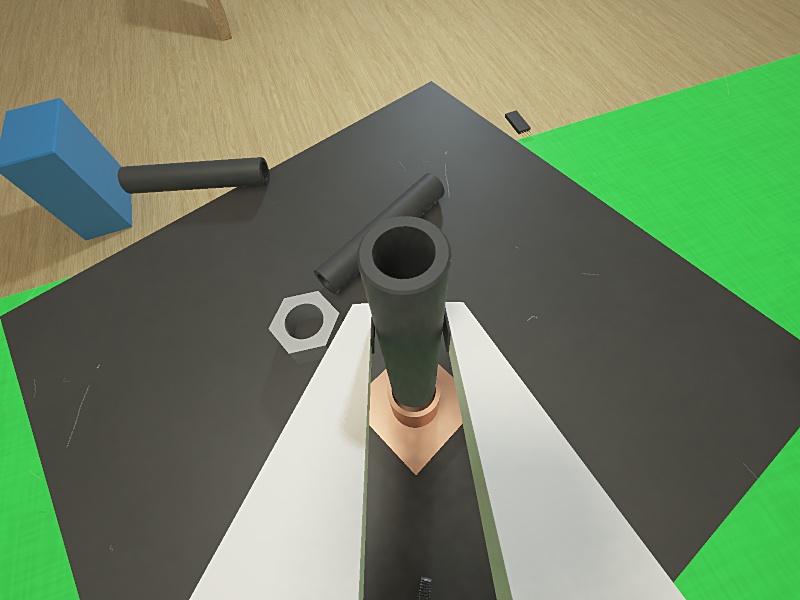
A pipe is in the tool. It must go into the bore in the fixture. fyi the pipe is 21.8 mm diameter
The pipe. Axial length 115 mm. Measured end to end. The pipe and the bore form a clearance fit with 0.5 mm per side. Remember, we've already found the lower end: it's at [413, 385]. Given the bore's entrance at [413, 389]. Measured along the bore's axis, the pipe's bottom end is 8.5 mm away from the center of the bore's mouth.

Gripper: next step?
It's lined up and straight, so push it straight in.
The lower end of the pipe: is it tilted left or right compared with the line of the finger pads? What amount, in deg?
Right, 4 deg
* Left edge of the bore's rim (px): [391, 389]
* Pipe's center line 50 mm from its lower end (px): [410, 350]
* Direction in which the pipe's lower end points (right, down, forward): [0.05, 0.46, 0.89]
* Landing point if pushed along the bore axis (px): [413, 389]
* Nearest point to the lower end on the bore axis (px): [413, 385]
